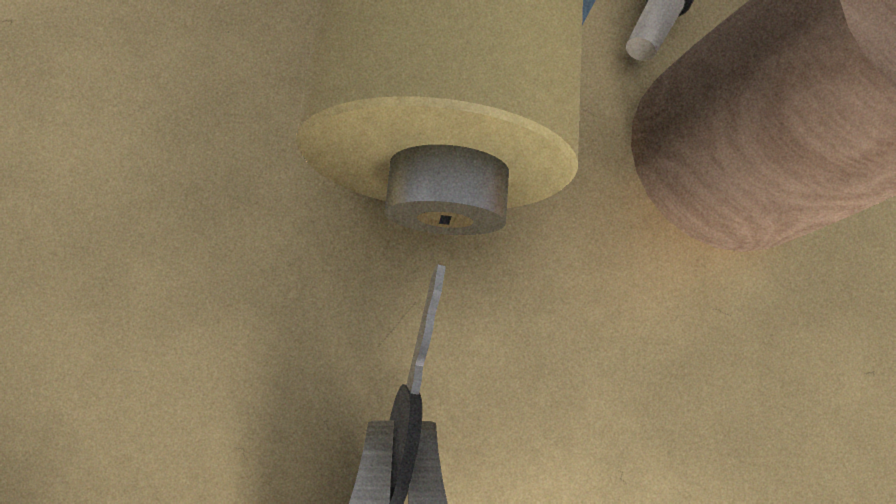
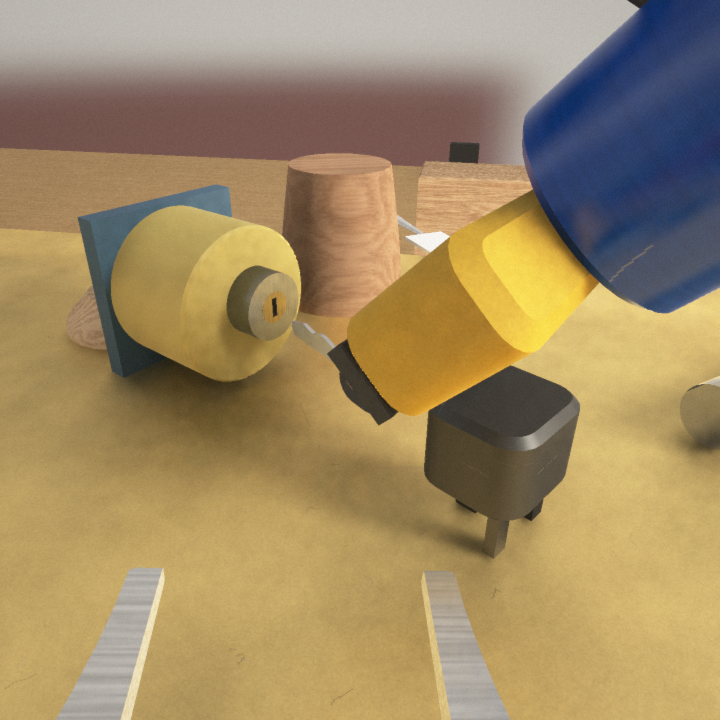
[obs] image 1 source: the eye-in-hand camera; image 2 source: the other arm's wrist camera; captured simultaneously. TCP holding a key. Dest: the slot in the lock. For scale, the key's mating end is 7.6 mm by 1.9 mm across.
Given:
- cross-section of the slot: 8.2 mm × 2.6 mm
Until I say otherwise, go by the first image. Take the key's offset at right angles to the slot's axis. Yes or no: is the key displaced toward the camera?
No

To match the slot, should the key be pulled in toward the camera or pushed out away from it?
Pulled in

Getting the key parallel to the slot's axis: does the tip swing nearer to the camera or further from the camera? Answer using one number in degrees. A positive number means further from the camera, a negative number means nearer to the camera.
8

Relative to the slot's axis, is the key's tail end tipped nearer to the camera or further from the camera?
further

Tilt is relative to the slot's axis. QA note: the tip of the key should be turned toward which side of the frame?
Left

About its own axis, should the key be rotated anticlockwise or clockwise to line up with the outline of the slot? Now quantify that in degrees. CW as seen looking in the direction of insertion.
9° anticlockwise
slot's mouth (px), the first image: (445, 219)
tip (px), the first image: (441, 265)
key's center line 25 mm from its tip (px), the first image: (417, 367)
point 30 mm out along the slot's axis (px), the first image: (433, 347)
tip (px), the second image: (293, 323)
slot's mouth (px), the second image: (274, 307)
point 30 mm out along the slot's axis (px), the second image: (330, 327)
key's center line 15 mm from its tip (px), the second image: (317, 340)
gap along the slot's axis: 10.3 mm
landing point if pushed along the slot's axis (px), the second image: (275, 316)
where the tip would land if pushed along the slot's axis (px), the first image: (444, 224)

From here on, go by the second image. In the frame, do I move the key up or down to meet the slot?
up

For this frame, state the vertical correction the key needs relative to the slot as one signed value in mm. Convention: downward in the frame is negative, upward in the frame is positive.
+3.4 mm
